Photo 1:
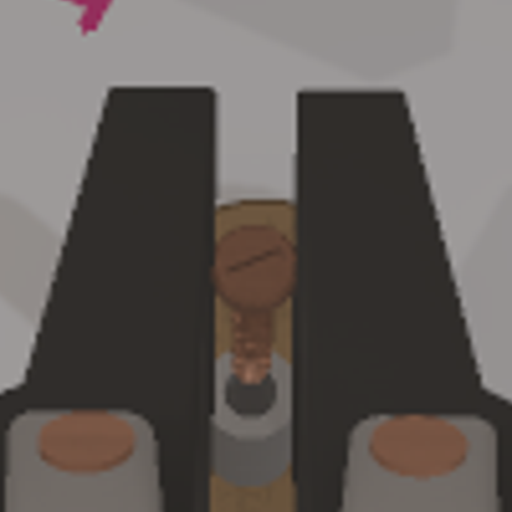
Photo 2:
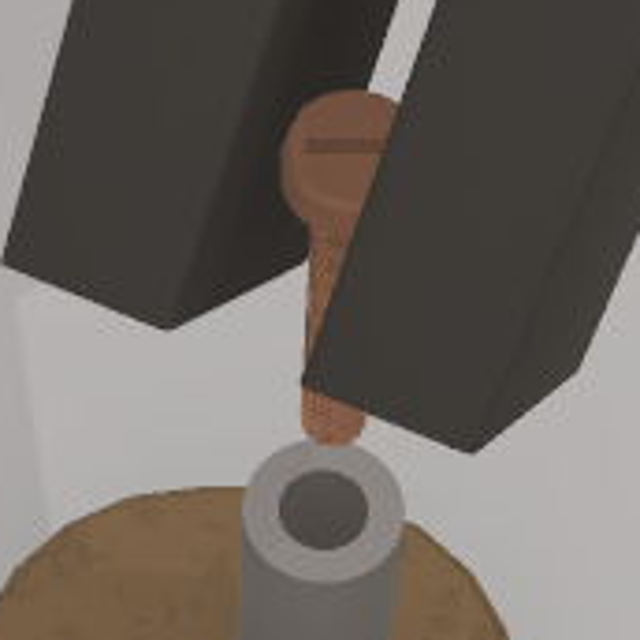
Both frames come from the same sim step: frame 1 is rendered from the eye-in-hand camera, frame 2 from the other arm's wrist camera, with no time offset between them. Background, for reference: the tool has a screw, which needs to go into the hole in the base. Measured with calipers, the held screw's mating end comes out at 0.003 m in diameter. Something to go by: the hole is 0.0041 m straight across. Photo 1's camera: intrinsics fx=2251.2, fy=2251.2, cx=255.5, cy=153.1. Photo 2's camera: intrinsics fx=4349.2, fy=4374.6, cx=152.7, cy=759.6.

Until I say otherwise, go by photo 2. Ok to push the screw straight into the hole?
Yes. It's lined up and straight, so guide it straight in.
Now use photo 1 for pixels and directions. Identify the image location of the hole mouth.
x=250, y=392
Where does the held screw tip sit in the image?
x=251, y=364
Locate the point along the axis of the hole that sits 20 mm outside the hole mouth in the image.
x=252, y=306
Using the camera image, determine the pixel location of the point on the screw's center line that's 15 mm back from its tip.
x=253, y=296
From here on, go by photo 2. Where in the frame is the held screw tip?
x=333, y=419
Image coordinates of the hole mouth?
x=323, y=510
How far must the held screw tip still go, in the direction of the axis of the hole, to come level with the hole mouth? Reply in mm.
8 mm
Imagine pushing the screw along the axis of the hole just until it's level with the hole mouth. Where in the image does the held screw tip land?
x=325, y=504
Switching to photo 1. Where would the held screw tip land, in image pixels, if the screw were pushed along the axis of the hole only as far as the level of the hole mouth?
x=250, y=395
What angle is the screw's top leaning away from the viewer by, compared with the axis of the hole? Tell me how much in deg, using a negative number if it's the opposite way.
0
